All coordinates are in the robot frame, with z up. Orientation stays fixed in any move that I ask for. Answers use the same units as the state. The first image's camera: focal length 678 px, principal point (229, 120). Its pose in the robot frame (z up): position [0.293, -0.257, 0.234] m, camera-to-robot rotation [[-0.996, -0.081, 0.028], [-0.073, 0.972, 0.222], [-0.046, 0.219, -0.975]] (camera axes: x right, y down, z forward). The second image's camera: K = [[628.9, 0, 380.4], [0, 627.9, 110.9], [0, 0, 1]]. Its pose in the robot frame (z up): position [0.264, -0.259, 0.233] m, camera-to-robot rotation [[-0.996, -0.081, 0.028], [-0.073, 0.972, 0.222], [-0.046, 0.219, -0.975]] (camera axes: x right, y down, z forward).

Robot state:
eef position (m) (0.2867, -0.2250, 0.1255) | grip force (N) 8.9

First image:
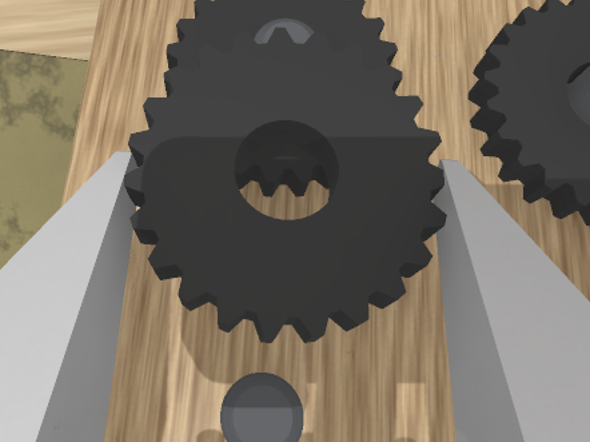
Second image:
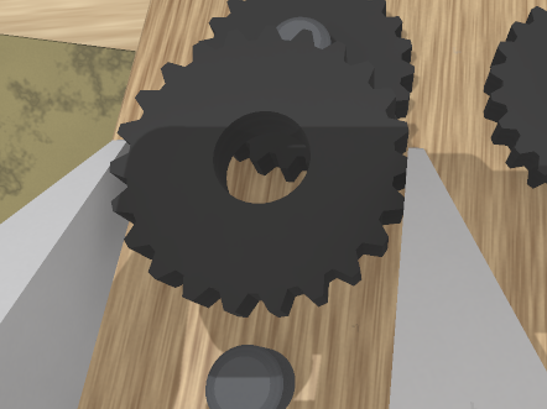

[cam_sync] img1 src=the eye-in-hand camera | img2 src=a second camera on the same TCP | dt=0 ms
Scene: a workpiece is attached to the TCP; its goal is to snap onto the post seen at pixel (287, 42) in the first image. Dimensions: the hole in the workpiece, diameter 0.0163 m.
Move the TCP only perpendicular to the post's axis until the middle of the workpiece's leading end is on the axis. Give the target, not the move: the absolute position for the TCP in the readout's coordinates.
(0.2867, -0.2508, 0.1070)
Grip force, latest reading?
8.9 N
